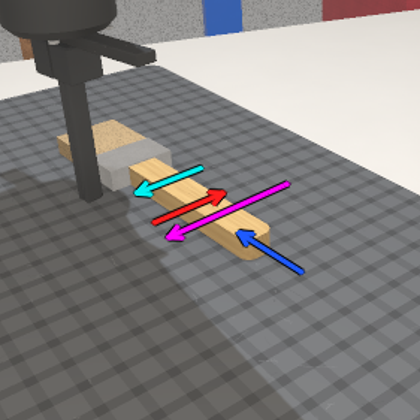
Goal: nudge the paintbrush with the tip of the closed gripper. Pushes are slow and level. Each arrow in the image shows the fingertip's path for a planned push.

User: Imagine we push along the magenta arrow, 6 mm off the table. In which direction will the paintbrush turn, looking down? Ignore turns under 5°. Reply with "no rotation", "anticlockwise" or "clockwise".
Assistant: clockwise
